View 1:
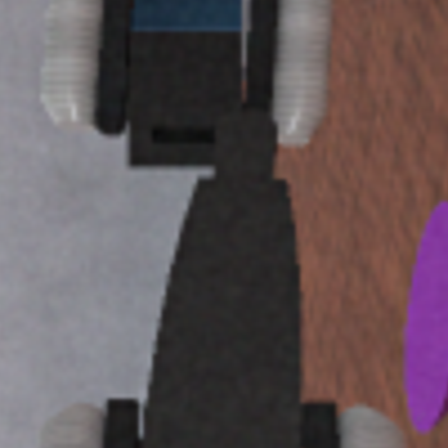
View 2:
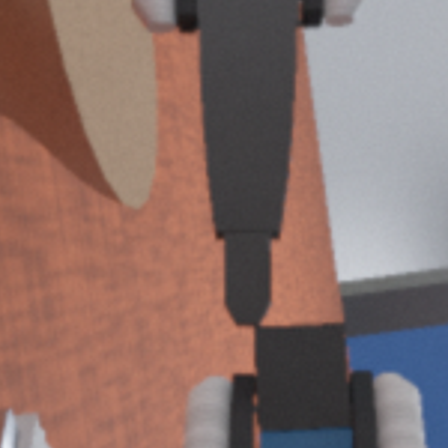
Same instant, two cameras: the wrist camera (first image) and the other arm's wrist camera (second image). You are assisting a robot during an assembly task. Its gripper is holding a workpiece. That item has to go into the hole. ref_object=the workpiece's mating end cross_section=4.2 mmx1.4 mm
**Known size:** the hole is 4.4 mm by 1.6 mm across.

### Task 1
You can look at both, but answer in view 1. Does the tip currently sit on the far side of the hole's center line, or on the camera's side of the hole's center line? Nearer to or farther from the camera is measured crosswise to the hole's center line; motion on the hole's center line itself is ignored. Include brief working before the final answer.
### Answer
View 1: tip at (248, 113), hole at (184, 138)
View 2: tip at (247, 325), hole at (298, 332)
Let g be the gap along the axis, d the offset away from view 1's camera, and s the offset to the right in view 1
s ≈ 4.5 mm
In view 1 it looks -1.9 mm out along the axis: 0.6 g + 0.8 d - 0.02 s = -1.9
In view 2 it looks 0.9 mm out along the axis: 0.97 g - 0.25 d + 0.01 s = 0.9
Solving: g = 0.3 mm, d = -2.4 mm
Answer: Camera's side
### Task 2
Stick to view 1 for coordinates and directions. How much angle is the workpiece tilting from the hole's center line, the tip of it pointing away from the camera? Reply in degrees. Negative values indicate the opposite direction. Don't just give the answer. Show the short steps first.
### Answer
Tip at (248, 113)
30 mm back along its center line: (224, 419)
If it were straight, that would be at (249, 407)
The difference has a component of 12.6 px away from the camera
At about 12.01 px/mm, that's 12.6 / 12.01 = 1.0 mm
Its rear end leans asin(1.0 / 30) = 2° that way, so its tip points towards the camera
Answer: -2
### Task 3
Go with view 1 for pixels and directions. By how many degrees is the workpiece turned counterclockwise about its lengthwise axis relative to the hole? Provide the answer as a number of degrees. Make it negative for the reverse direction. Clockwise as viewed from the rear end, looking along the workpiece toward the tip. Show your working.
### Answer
Across its tip, its midline runs from (233, 112) to (264, 113)
Matched to the hole, that would run from (233, 112) to (264, 113)
So it's rolled about 0°
Answer: 0
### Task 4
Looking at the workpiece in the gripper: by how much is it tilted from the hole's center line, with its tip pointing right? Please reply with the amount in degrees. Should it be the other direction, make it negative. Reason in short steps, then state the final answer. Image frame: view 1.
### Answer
Tip at (248, 113)
30 mm back along its center line: (224, 419)
If it were straight, that would be at (249, 407)
The difference has a component of 24.4 px left
At about 16.56 px/mm, that's 24.4 / 16.56 = 1.5 mm
Its rear end leans asin(1.5 / 30) = 3° that way, so its tip points right
Answer: 3
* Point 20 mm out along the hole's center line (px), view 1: (178, 324)
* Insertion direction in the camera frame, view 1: [0.04, -0.66, 0.75]
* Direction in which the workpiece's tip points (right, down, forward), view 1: [0.08, -0.68, 0.73]
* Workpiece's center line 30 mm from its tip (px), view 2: (248, 21)
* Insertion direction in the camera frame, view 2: [0.06, 0.96, -0.27]
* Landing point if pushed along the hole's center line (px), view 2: (247, 327)
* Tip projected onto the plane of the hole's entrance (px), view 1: (248, 111)
